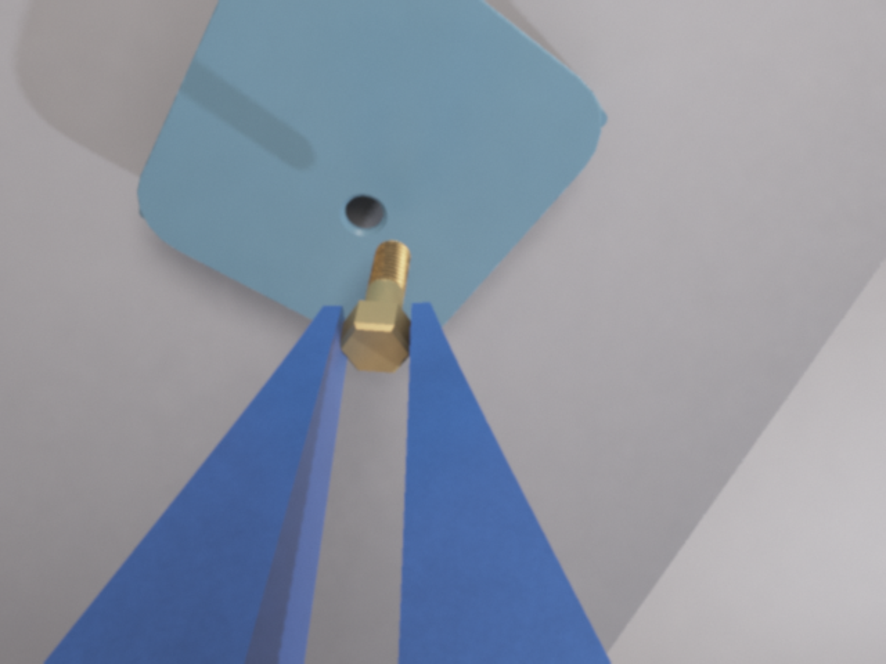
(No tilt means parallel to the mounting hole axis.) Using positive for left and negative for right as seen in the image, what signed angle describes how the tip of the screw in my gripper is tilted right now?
-2°

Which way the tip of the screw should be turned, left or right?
It should be turned to the left.

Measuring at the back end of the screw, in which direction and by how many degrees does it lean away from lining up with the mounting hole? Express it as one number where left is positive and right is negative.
+2°

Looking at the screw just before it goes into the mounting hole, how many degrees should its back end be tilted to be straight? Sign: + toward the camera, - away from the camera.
+5°

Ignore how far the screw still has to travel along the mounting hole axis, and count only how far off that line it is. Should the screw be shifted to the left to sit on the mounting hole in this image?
Yes

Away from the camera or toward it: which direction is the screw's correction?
Toward the camera.
